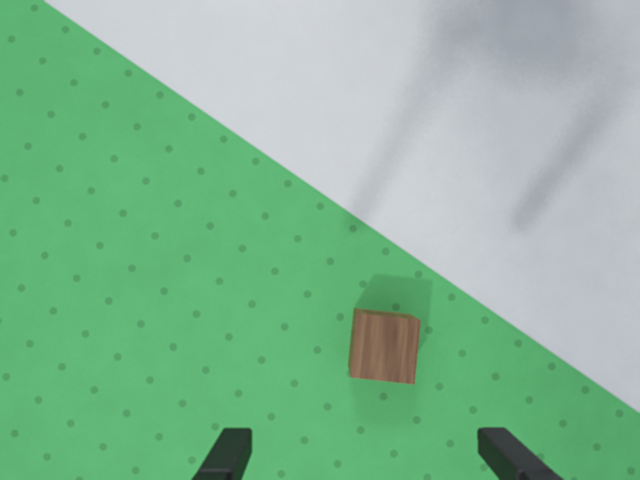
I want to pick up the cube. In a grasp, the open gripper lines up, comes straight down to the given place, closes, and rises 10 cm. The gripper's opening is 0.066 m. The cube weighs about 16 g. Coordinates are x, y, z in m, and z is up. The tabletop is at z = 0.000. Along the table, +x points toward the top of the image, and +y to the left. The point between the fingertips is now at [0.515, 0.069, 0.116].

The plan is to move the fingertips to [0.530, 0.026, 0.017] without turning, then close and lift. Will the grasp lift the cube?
No
